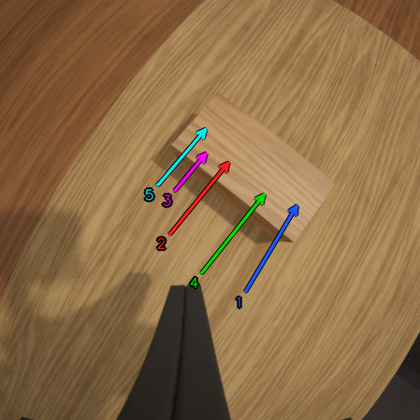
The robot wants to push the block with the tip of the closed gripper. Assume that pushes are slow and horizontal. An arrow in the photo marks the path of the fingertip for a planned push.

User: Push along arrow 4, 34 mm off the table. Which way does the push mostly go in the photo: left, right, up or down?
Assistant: up

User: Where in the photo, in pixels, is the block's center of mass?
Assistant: (250, 171)

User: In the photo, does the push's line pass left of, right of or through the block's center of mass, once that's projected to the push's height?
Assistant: Right of it

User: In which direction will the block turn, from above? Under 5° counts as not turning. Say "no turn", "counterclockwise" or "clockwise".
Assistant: counterclockwise
